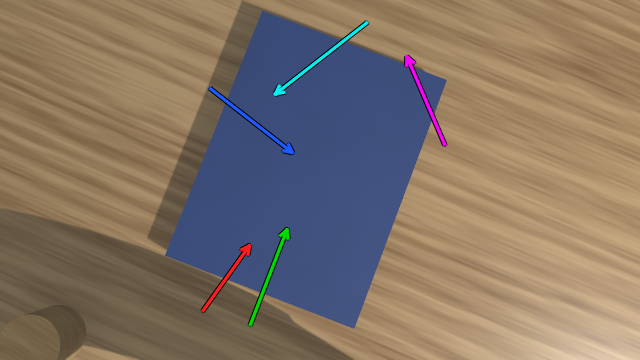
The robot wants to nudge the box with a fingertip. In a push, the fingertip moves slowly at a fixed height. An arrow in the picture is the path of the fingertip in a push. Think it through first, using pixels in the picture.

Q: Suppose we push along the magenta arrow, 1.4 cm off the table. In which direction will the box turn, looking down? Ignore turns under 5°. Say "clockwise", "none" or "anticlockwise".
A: Center of mass: (307, 168)
Path: (444, 144) to (407, 56)
Looking along the push, its line passes 10.7 cm right of the center of mass.
Pushing on the right turns it counterclockwise.
Answer: anticlockwise
